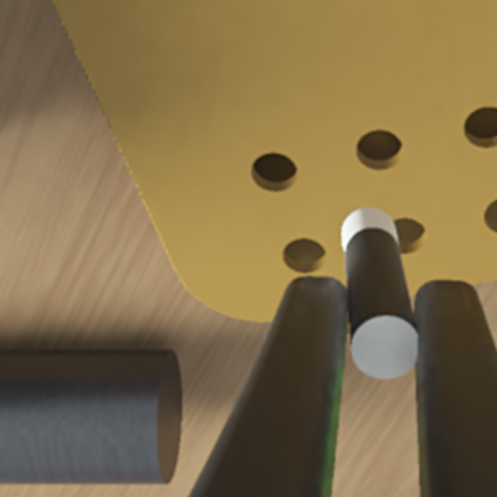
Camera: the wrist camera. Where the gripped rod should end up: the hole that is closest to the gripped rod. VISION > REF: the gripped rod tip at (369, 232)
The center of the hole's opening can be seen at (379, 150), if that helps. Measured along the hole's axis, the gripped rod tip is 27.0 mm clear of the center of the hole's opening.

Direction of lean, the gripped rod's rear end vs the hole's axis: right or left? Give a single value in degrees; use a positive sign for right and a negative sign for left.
3.1
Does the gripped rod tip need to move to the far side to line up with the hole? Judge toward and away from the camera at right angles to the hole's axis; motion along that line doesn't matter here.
Yes
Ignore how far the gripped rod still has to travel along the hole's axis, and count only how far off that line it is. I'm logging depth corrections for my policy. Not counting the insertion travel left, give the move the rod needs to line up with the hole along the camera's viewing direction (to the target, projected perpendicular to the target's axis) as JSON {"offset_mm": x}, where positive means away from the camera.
{"offset_mm": 4}
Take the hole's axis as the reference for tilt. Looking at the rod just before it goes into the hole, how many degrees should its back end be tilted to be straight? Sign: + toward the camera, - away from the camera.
-16.4°
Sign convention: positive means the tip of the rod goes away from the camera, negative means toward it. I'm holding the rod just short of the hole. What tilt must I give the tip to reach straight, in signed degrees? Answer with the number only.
-16.4
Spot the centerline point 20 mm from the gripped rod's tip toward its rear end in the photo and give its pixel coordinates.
(378, 295)
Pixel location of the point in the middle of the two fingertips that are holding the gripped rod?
(381, 309)
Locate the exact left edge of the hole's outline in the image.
(355, 150)
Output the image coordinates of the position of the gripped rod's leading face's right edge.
(395, 232)
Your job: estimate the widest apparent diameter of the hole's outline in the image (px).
47
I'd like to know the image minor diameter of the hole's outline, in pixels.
40
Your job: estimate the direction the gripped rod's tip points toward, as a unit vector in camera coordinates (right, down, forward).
[-0.06, -0.33, 0.94]
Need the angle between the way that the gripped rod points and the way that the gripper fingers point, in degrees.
4.7
